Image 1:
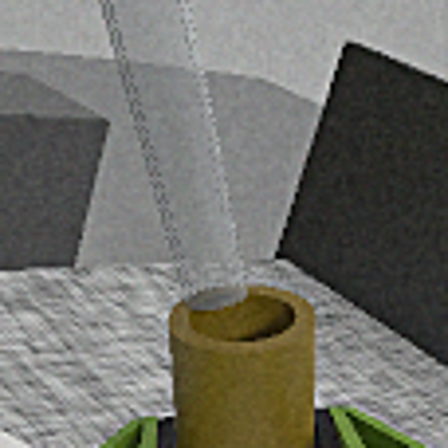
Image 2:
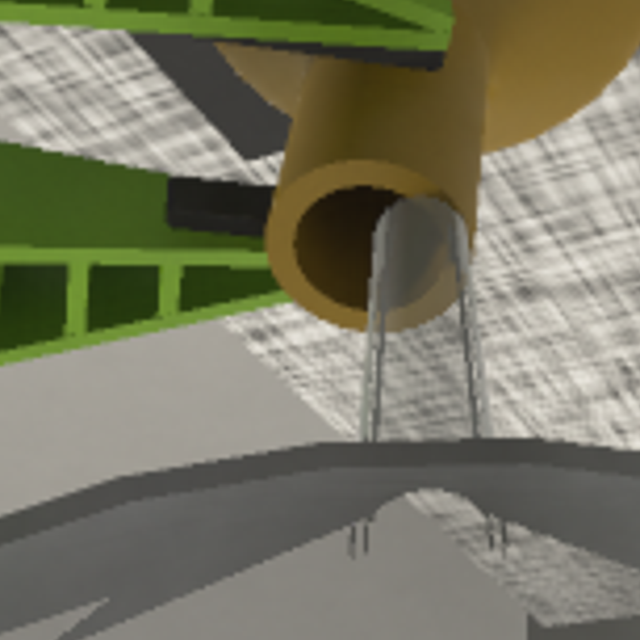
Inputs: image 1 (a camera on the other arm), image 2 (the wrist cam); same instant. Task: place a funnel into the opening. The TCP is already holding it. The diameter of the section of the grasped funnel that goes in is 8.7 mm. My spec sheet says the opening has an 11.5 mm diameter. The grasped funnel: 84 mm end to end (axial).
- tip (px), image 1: (217, 296)
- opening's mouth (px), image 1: (241, 316)
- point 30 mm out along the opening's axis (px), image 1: (233, 35)
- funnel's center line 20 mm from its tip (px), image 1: (174, 121)
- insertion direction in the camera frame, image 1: [0.03, 0.82, 0.58]
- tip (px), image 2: (421, 239)
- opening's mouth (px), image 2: (369, 250)
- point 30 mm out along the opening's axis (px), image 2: (322, 537)
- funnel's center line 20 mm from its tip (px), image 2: (424, 378)
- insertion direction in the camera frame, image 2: [0.04, -0.69, 0.73]
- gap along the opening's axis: 0.0008 m
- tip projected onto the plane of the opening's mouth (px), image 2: (422, 234)
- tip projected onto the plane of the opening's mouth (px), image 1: (217, 302)

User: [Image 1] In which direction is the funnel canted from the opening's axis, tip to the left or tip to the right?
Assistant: right

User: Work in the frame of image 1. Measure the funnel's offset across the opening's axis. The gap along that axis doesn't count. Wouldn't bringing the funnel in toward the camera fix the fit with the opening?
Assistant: Yes

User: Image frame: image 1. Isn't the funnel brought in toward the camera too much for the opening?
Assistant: No

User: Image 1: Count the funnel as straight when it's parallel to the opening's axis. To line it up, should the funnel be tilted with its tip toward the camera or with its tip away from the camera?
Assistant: Tilt it 3° with its tip away from the camera.

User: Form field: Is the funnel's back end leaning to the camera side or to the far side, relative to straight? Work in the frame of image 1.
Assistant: The back end leans 3° to the far side.

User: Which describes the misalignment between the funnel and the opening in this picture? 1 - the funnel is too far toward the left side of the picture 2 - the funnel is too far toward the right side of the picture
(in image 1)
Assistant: 1
